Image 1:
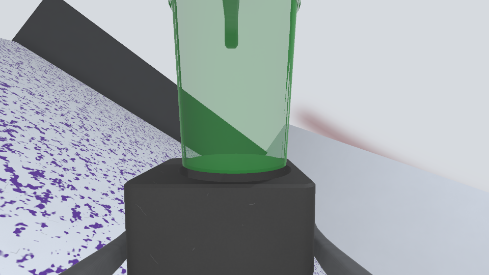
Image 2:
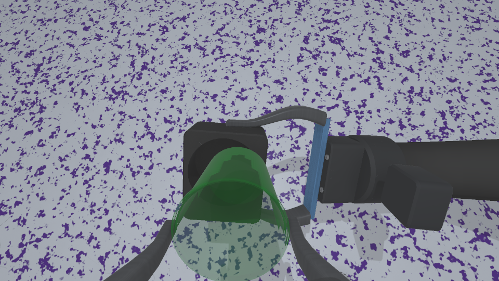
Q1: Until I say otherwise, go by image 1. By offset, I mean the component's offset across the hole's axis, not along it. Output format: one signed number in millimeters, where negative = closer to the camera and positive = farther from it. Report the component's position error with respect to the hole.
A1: -11
